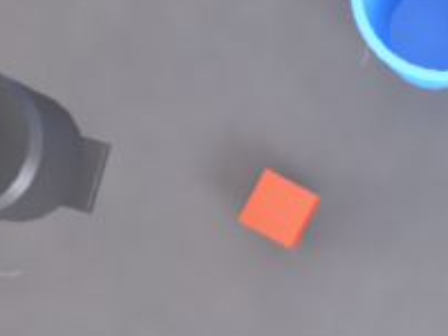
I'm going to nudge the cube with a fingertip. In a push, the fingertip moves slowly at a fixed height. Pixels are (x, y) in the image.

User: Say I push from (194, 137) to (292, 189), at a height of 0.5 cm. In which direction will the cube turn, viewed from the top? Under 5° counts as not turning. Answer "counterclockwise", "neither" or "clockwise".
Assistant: clockwise

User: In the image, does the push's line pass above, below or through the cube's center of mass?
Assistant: Above it

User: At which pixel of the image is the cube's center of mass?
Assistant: (280, 209)
